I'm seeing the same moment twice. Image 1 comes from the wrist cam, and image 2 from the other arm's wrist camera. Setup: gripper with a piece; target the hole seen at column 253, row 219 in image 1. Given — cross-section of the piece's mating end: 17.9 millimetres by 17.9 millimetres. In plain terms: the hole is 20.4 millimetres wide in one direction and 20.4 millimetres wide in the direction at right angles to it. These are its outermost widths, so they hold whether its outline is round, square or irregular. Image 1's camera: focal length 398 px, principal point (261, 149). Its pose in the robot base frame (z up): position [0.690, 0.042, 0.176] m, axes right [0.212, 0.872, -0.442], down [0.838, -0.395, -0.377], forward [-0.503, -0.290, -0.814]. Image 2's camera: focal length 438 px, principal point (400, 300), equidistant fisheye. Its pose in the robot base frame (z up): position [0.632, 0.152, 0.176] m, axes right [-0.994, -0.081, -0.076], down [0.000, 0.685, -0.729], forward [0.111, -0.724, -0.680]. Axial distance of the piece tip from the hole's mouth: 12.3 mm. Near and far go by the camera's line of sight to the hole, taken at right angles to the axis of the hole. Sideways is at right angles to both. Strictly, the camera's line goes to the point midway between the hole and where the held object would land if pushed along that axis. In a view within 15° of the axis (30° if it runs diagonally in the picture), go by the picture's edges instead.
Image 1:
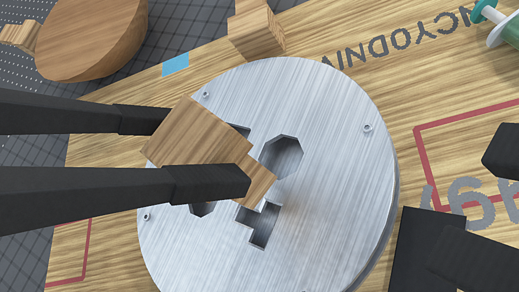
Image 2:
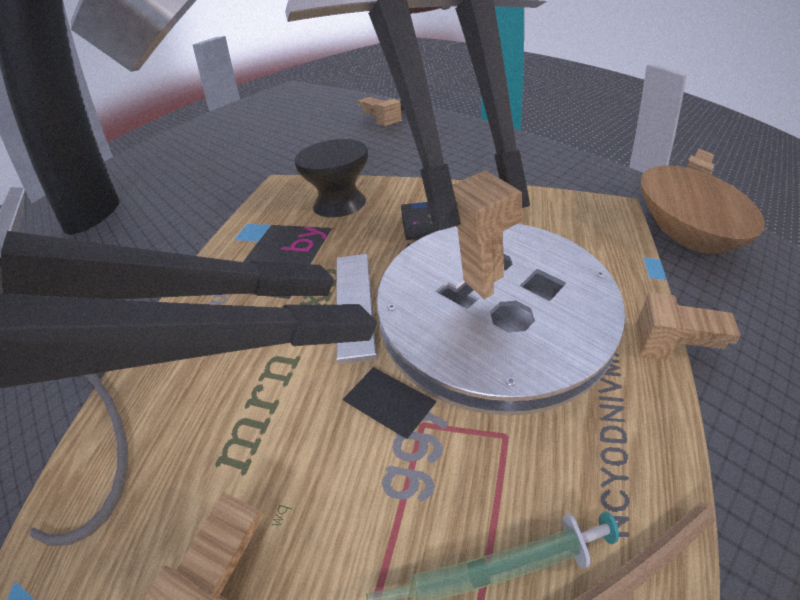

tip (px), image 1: (251, 182)
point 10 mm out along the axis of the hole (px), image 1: (243, 214)
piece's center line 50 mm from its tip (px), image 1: (193, 146)
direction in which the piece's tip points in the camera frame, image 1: [0.36, 0.32, 0.88]
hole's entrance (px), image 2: (463, 289)
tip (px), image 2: (487, 281)
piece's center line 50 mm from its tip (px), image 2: (482, 201)
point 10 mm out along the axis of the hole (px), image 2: (463, 275)
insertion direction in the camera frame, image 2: [0.08, 0.73, 0.68]
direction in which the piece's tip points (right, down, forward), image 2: [0.18, 0.68, 0.71]
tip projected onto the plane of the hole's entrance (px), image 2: (486, 299)
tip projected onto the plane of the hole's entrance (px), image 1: (263, 190)
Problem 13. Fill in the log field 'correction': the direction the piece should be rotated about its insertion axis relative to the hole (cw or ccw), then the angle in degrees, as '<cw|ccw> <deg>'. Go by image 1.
ccw 17
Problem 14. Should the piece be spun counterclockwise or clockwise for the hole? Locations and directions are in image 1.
Counterclockwise
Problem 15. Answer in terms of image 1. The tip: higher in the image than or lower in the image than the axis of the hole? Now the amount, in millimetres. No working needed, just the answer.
higher, 13.8 mm
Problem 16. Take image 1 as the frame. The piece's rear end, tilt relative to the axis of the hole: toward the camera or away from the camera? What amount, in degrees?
toward, 7 degrees
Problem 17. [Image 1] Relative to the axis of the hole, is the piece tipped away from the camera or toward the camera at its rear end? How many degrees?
toward, 7 degrees
